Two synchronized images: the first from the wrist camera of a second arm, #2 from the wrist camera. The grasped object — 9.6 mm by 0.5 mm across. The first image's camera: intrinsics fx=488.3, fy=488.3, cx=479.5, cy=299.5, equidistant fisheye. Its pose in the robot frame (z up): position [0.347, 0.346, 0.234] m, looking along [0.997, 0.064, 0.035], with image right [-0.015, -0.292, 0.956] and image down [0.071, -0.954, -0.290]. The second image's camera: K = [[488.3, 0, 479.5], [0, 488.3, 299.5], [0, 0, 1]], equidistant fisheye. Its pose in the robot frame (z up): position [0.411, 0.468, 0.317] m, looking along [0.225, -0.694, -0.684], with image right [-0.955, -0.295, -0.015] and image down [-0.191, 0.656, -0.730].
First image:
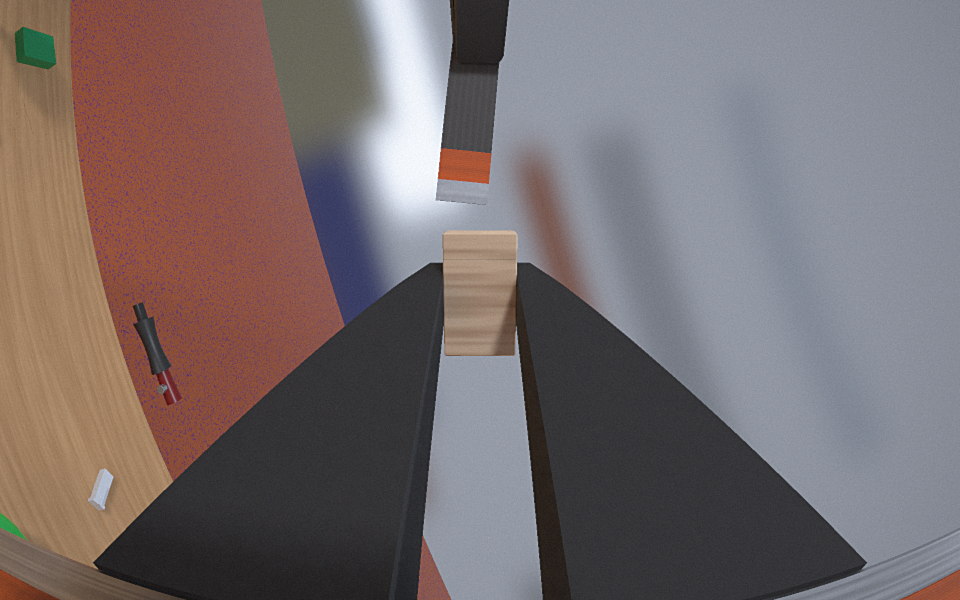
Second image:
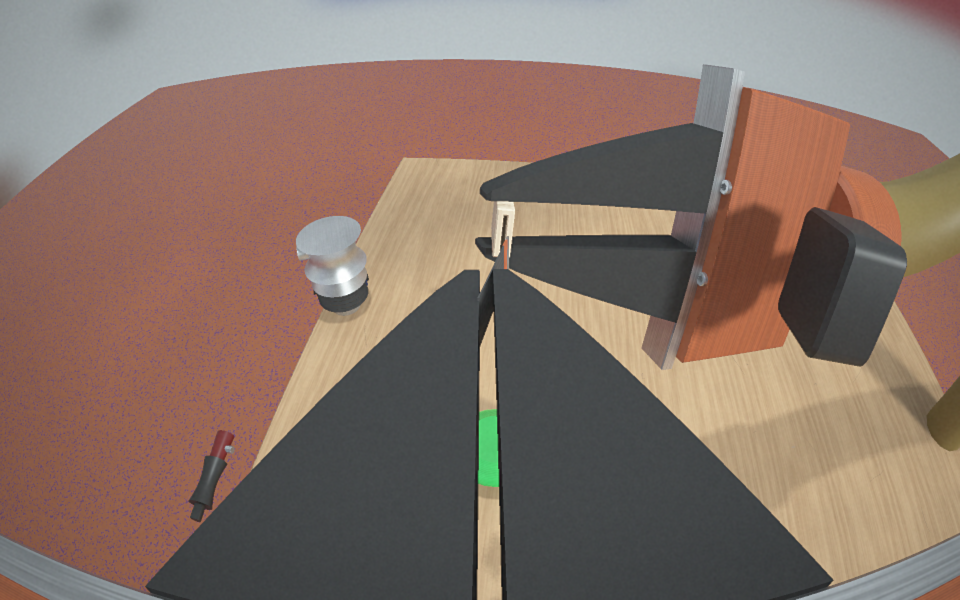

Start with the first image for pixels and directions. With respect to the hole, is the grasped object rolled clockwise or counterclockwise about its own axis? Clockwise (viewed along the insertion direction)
counterclockwise
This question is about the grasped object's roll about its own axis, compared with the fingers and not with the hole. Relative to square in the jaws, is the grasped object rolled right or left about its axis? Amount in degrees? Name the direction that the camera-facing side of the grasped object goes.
left, 0.5 degrees
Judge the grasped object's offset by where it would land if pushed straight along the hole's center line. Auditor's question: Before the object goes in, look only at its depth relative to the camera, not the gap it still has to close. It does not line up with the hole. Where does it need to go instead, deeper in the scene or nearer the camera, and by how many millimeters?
Deeper in the scene, 1 mm
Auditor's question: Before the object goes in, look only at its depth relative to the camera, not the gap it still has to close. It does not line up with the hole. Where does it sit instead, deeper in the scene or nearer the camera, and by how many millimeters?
Nearer the camera, 1 mm
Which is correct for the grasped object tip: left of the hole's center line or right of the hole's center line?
left
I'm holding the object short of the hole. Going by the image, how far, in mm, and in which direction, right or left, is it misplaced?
3 mm, left
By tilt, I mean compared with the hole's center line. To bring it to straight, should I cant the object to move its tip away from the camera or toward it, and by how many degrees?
Tip away from the camera, 9.7°
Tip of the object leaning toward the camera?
Yes
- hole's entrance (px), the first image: (479, 231)
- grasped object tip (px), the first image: (461, 202)
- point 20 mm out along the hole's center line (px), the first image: (479, 126)
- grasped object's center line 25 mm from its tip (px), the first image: (473, 79)
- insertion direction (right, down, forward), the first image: [0.00, 0.98, 0.21]
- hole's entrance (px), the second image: (503, 233)
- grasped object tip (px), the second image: (507, 253)
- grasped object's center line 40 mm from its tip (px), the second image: (483, 312)
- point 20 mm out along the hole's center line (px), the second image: (506, 262)
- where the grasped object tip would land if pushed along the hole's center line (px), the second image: (507, 246)
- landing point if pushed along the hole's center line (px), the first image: (461, 231)
